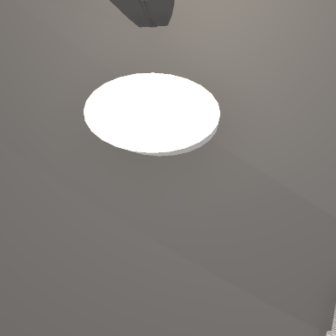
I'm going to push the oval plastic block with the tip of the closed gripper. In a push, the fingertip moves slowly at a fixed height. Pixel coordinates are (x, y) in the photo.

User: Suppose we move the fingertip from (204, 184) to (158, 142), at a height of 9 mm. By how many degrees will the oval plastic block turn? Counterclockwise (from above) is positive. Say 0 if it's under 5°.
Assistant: -10
